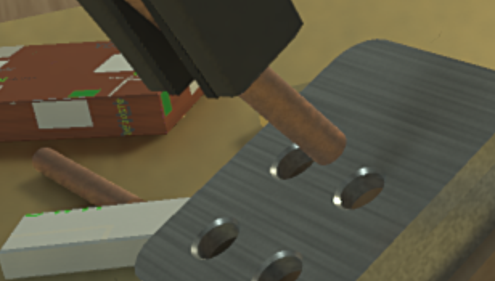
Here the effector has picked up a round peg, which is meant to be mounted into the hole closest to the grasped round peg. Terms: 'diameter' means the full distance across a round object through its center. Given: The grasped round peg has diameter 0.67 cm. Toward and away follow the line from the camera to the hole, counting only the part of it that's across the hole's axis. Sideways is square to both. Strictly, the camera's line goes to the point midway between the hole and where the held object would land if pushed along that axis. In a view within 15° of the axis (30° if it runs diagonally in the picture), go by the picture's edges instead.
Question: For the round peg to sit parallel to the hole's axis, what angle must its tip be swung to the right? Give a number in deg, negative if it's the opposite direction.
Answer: -11
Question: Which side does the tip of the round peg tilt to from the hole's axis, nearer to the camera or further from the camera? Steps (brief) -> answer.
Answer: Tip at (330, 148)
10 mm back along its center line: (293, 116)
If it were straight, that would be at (300, 105)
The difference has a component of 3.9 px nearer to the camera
At about 3.12 px/mm, that's 3.9 / 3.12 = 1.2 mm
Its tail end leans asin(1.2 / 10) = 7° that way, so its tip points further from the camera
Answer: further
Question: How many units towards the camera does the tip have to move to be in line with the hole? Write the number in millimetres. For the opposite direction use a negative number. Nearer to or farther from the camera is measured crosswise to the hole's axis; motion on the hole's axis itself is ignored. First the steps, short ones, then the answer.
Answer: Tip at (330, 148), hole at (360, 188)
Gap along the axis ≈ 10.8 mm
Pushed straight in, it lands at (359, 191)
Its miss has a component of 2.8 px nearer to the camera
Scale that way ≈ 3.29 px/mm
Offset = 2.8 / 3.29 = 0.9 mm
Answer: -0.9
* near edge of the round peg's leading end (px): (337, 158)
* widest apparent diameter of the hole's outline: 51 px
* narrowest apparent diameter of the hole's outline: 29 px
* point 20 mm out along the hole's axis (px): (303, 105)
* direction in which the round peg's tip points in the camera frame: [0.51, 0.48, 0.72]
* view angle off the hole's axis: 55°
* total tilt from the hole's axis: 13°
